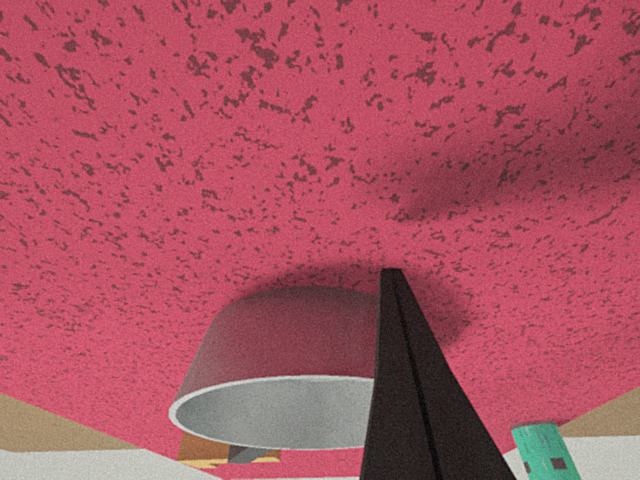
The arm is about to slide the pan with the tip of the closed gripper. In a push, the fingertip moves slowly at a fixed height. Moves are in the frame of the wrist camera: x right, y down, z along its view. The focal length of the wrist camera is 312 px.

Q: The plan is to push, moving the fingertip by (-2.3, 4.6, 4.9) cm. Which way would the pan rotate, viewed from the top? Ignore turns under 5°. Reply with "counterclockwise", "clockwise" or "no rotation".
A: no rotation

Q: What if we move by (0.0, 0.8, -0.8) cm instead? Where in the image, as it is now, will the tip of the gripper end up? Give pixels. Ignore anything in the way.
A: (394, 296)

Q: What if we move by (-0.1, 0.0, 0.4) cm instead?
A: (385, 270)
